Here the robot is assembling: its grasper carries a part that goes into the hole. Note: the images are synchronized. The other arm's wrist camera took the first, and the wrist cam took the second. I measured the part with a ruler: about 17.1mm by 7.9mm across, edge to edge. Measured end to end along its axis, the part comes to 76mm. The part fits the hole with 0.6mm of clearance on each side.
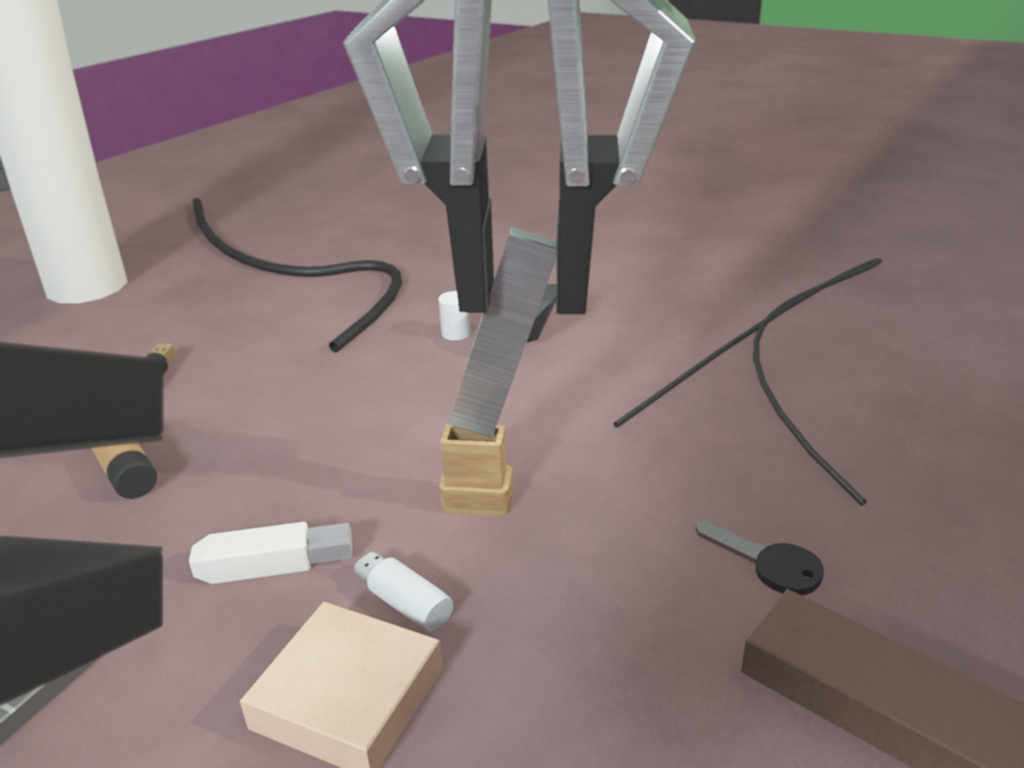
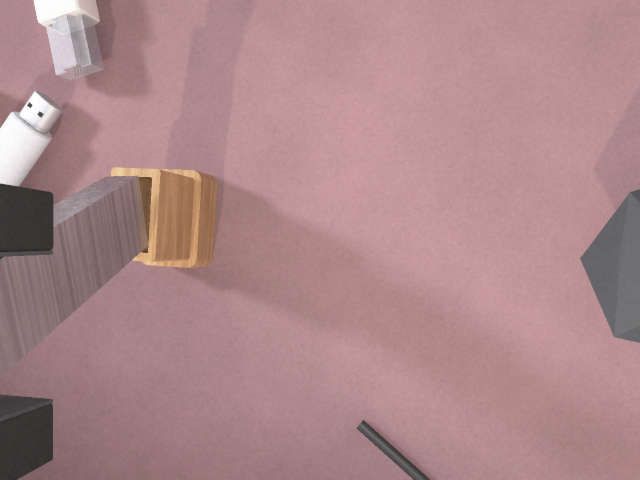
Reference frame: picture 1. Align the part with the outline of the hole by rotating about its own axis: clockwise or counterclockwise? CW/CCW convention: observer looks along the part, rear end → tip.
clockwise
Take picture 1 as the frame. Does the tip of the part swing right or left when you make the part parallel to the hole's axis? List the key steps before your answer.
Tip at (470, 426)
50 mm back along its center line: (511, 306)
If it were straight, that would be at (461, 304)
The difference has a component of 49.7 px right
At about 2.93 px/mm, that's 49.7 / 2.93 = 17.0 mm
Its rear end leans asin(17.0 / 50) = 20° that way, so its tip points left
Answer: right
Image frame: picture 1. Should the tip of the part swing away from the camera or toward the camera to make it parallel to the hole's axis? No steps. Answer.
away
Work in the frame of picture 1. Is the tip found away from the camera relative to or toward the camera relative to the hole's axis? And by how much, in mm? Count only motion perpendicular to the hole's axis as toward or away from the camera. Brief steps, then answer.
Picture 1: tip at (470, 426), hole at (473, 434)
Picture 2: tip at (128, 210), hole at (133, 214)
Let g be the gap along the axis, d the offset away from picture 1's camera, and s the offset to the right in picture 1
s ≈ -0.6 mm
In picture 1 it looks 2.9 mm out along the axis: 0.82 g + 0.57 d = 2.9
In picture 2 it looks 1.1 mm out along the axis: 0.48 g - 0.85 d - 0.21 s = 1.1
Solving: g = 3.1 mm, d = 0.6 mm
Answer: away, 0.6 mm
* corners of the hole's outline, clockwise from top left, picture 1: (451, 426), (498, 428), (495, 442), (446, 440)
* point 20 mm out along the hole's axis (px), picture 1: (469, 388)
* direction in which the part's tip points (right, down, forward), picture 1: [-0.30, 0.85, 0.44]
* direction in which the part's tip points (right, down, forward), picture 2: [0.13, -0.32, 0.94]
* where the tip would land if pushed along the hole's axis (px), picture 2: (134, 211)
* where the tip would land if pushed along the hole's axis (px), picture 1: (471, 433)
